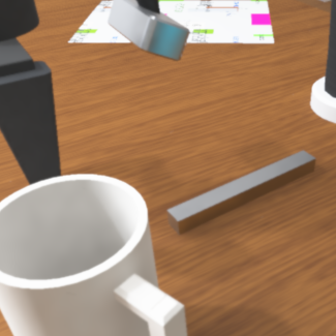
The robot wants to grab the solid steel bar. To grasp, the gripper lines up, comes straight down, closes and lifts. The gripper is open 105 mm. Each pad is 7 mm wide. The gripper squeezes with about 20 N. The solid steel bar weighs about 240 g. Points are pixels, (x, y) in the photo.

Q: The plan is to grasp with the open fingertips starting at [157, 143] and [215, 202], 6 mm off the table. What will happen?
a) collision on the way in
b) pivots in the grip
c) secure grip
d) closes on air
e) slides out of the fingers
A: a
